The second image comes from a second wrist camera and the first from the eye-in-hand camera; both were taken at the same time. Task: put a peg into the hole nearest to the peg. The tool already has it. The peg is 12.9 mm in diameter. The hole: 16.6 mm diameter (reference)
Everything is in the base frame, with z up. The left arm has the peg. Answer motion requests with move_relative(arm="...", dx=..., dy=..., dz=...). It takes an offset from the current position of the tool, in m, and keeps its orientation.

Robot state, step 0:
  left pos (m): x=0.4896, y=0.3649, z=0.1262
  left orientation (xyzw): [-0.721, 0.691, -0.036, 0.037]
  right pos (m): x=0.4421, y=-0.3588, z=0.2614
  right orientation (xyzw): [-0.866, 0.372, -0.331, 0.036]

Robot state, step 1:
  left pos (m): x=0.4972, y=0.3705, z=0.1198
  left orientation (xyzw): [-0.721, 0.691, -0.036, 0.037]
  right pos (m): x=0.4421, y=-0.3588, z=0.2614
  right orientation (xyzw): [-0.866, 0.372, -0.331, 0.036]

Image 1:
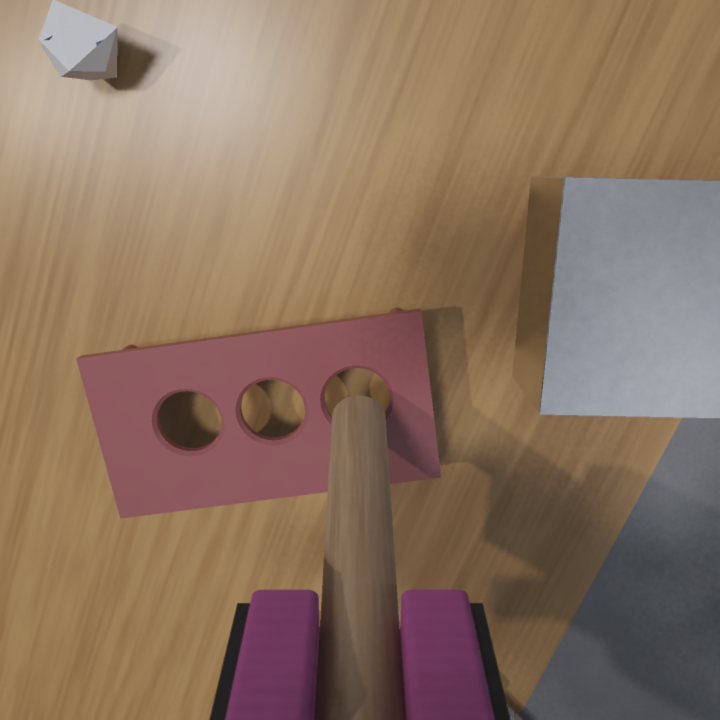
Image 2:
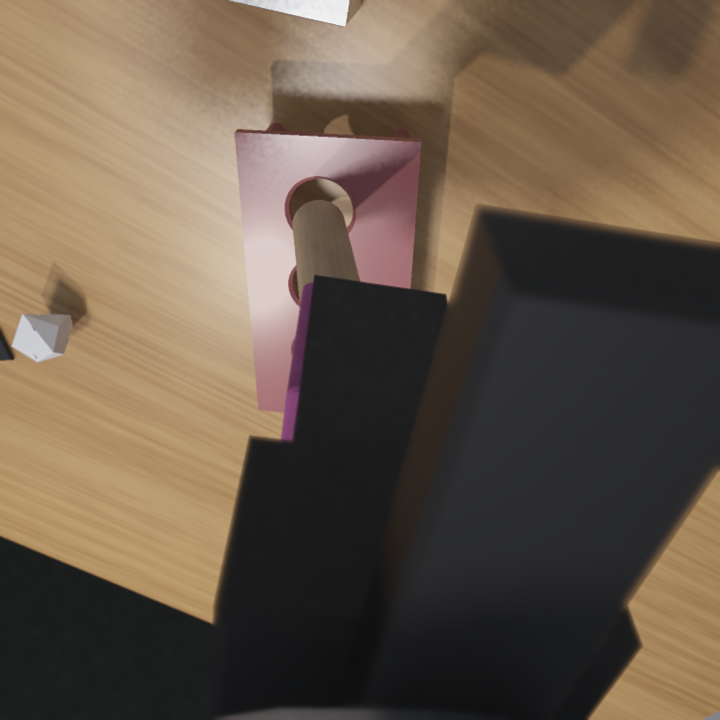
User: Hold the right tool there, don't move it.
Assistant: move_relative(arm="right", dx=0.0000, dy=0.0000, dz=0.0000)
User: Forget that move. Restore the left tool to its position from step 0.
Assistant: move_relative(arm="left", dx=-0.0076, dy=-0.0056, dz=0.0064)
